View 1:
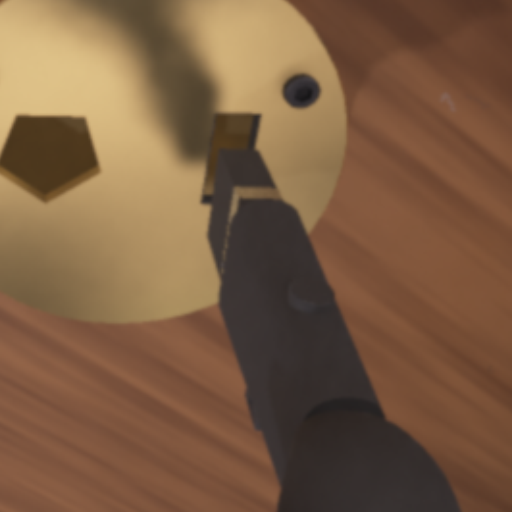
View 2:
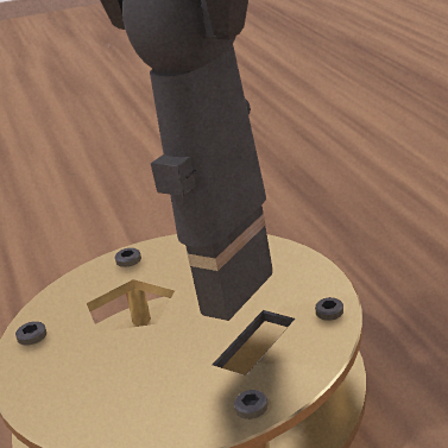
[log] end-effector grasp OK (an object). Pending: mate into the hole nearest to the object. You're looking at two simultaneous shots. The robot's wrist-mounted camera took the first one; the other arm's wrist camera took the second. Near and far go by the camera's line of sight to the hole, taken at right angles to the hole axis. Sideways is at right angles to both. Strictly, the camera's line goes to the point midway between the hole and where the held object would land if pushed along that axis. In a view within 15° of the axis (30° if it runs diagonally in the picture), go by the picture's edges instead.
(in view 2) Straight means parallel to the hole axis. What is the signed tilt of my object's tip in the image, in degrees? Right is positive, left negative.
2°
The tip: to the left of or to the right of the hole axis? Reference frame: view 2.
left
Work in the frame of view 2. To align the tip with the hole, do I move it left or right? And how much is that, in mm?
right, 2.1 mm
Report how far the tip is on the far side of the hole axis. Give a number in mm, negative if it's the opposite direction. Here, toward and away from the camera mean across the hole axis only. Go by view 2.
2.2
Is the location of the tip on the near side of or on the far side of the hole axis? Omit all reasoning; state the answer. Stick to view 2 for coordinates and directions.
far side
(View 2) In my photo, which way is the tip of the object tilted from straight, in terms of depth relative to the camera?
Toward the camera
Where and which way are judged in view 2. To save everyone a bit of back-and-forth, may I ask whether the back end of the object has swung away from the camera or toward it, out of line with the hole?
Away
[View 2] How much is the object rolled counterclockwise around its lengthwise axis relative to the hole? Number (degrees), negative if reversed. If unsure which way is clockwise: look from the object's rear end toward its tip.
1
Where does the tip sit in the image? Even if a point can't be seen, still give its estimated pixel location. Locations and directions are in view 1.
(231, 191)
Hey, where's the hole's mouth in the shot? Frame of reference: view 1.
(230, 160)
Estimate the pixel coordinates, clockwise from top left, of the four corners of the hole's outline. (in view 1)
(217, 114), (259, 115), (242, 203), (202, 202)
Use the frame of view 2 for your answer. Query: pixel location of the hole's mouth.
(255, 340)
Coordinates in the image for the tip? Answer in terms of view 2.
(238, 294)
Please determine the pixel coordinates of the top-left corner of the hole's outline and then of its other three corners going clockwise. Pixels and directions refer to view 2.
(263, 311), (293, 319), (245, 373), (214, 364)
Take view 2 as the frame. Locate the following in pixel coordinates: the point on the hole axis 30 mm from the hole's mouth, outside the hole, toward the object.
(239, 225)
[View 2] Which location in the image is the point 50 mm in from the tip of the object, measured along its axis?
(196, 78)
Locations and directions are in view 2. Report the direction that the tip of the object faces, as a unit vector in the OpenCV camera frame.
[0.10, 0.89, 0.44]
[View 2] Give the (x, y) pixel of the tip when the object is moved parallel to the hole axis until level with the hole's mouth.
(244, 336)
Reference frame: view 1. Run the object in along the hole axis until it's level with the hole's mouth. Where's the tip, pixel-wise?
(214, 157)
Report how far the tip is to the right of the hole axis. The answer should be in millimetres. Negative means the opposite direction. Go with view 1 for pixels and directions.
-2.4
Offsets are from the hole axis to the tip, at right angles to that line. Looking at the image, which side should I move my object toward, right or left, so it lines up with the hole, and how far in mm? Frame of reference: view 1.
Right, 2.4 mm
